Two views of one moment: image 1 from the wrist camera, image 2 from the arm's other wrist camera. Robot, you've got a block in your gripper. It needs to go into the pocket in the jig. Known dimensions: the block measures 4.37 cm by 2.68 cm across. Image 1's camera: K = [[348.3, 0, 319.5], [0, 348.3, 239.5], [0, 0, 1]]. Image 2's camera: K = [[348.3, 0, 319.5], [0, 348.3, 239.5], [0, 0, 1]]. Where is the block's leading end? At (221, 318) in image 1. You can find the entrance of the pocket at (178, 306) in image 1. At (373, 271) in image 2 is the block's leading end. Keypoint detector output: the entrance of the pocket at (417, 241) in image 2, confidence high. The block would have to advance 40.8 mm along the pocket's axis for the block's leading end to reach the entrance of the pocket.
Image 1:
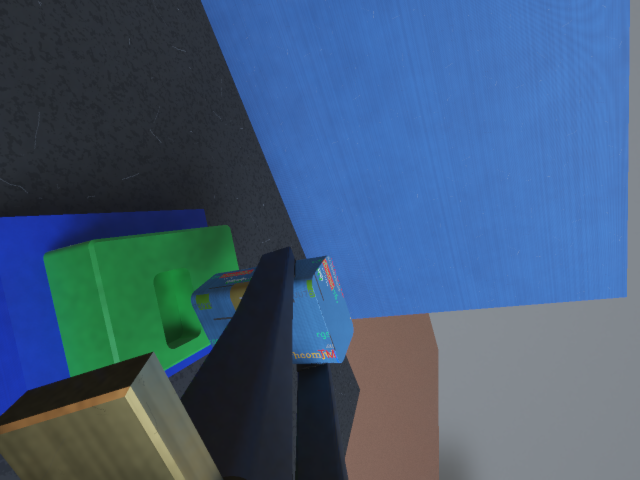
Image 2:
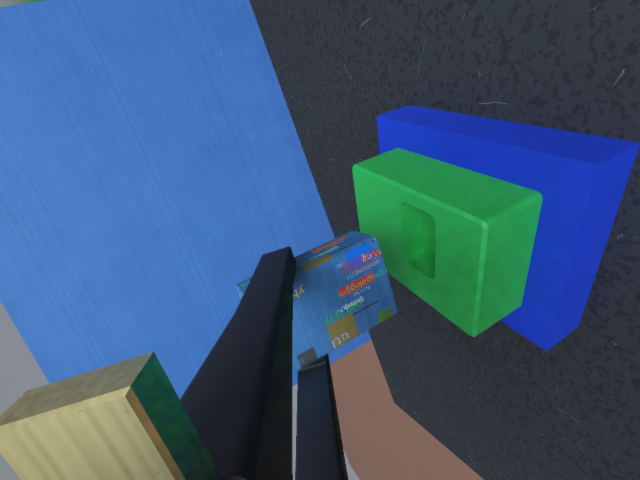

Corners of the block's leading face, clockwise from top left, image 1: (187, 296), (219, 270), (248, 336), (222, 370)
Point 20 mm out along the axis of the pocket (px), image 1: (204, 303)
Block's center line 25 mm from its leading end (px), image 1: (260, 314)
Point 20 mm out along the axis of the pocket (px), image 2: (390, 254)
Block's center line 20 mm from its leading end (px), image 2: (340, 288)
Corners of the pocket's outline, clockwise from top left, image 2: (400, 199), (435, 217), (434, 282), (403, 260)
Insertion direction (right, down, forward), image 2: [0.86, -0.39, 0.33]
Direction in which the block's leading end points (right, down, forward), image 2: [0.86, -0.39, 0.33]
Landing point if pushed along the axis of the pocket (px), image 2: (433, 240)
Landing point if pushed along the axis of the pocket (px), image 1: (165, 324)
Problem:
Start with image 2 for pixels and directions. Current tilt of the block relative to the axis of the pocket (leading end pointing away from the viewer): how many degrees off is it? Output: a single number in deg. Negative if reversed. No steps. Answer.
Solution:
0
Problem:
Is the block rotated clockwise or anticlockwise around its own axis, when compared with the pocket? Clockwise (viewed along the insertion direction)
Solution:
Anticlockwise
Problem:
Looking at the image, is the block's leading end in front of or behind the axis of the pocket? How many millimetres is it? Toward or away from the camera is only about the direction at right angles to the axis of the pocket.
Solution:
13 mm in front
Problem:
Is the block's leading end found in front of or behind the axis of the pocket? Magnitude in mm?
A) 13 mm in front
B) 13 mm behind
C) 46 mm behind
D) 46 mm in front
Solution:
A
